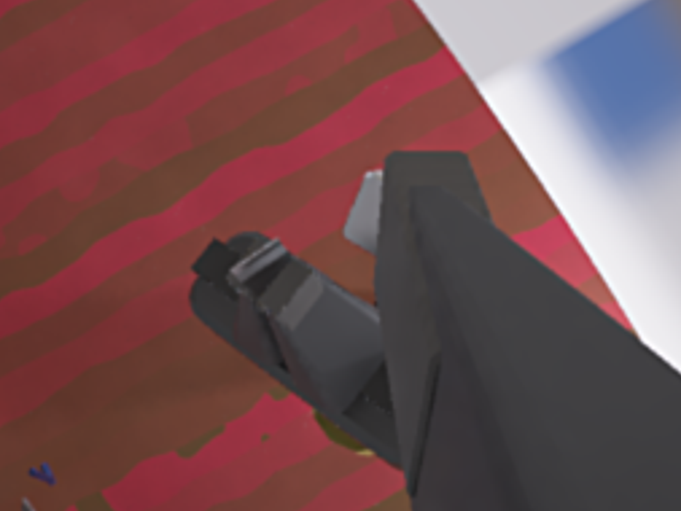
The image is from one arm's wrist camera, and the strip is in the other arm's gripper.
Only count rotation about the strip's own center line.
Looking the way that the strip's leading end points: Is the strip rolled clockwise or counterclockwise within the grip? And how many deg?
Counterclockwise, 20°

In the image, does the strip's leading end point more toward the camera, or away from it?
Toward

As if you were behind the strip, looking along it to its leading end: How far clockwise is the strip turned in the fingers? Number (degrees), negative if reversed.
-20

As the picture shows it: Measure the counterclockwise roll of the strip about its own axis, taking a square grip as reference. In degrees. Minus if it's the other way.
-20

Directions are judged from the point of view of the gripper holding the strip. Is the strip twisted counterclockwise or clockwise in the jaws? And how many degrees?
Counterclockwise, 20°
